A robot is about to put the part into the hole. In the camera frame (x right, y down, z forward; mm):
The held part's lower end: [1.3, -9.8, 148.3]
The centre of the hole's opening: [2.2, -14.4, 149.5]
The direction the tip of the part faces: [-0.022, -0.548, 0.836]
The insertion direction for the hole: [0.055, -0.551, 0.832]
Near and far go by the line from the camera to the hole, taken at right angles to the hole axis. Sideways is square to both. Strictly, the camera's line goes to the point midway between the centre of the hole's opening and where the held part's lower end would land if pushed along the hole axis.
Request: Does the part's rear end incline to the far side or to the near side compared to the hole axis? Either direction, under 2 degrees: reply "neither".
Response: neither

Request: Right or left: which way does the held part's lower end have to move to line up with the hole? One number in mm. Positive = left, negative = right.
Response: -0.5

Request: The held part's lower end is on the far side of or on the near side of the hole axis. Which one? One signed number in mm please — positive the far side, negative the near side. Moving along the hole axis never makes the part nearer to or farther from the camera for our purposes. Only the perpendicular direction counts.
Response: 3.2

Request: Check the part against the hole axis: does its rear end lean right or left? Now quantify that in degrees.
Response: 4 degrees right
